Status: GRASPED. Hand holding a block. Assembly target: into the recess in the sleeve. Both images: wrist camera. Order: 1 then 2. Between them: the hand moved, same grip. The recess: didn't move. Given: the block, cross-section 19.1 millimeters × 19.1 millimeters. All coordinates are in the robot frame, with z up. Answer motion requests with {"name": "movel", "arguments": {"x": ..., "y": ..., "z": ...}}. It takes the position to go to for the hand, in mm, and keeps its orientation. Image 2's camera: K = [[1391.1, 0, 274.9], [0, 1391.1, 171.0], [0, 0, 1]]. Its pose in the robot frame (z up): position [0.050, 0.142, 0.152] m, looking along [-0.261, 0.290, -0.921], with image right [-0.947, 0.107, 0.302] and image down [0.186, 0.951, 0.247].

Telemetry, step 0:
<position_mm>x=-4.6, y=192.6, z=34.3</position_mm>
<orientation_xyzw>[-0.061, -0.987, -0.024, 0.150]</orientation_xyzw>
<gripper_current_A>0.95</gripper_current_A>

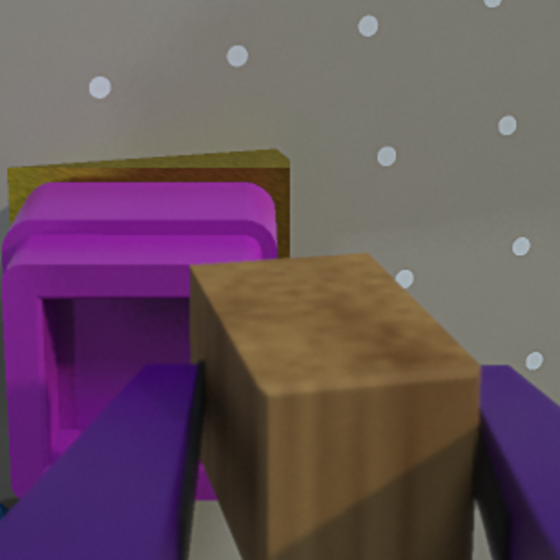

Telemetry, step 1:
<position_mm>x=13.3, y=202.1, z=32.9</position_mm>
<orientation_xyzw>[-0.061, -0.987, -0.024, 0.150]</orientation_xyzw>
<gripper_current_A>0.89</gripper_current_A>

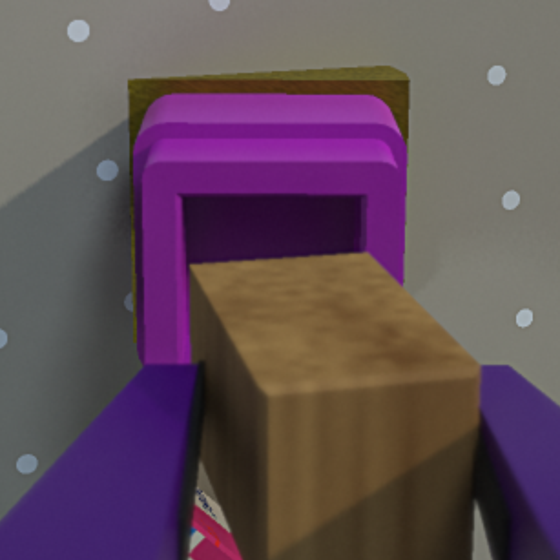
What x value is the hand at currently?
13.3 mm

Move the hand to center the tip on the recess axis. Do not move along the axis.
{"name": "movel", "arguments": {"x": 13.8, "y": 202.6, "z": 32.8}}

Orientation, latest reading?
[-0.061, -0.987, -0.024, 0.150]
